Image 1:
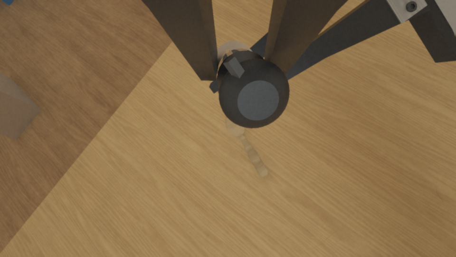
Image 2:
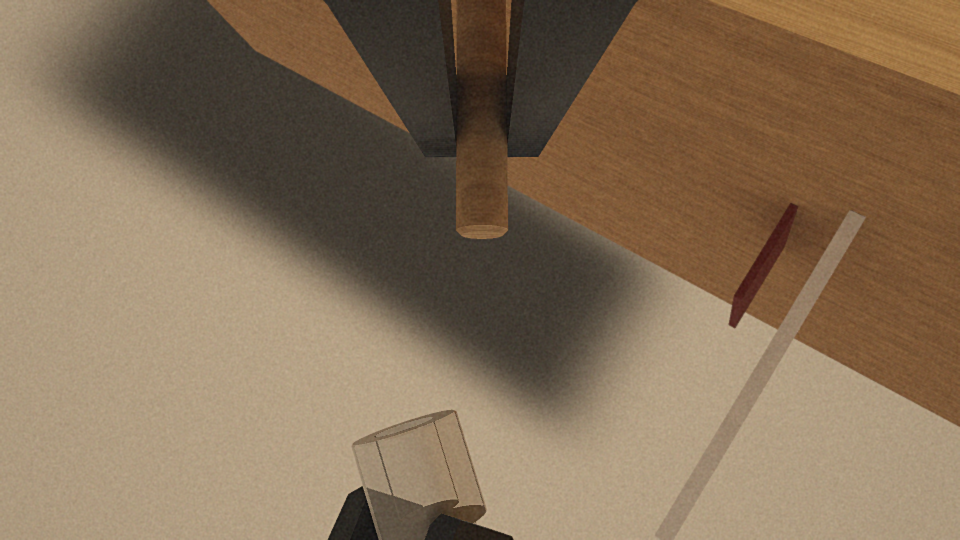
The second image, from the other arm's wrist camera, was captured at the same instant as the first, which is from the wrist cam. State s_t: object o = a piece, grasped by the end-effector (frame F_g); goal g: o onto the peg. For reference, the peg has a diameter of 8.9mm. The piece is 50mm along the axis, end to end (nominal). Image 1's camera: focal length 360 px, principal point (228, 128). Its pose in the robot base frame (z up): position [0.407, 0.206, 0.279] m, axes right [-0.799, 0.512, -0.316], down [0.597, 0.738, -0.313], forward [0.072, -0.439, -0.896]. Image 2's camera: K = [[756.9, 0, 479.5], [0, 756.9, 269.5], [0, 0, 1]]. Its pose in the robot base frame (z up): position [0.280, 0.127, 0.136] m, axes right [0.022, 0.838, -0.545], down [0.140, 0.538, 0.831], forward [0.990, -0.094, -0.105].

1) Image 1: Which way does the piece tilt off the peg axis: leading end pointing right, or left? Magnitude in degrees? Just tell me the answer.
left, 7°

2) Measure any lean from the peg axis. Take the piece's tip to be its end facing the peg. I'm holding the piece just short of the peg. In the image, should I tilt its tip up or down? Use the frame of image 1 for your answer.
Down

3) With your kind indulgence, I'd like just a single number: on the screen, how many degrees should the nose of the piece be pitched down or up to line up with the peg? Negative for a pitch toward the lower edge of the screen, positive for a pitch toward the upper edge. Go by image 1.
-16°

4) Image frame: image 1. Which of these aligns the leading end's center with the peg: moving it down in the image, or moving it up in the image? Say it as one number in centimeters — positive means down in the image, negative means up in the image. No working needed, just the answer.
1.48
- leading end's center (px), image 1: (233, 60)
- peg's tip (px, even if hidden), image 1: (231, 92)
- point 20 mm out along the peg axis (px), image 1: (233, 94)
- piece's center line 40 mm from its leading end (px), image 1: (251, 90)
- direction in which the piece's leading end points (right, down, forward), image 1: [-0.14, -0.41, 0.90]
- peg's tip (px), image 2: (482, 235)
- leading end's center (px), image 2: (403, 426)
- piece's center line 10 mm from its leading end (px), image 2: (423, 489)
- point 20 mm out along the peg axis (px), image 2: (482, 352)
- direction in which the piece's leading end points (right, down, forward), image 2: [-0.30, -0.95, 0.07]
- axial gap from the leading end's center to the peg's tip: 3.16 cm
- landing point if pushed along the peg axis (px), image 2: (405, 225)
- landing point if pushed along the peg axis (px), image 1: (231, 63)
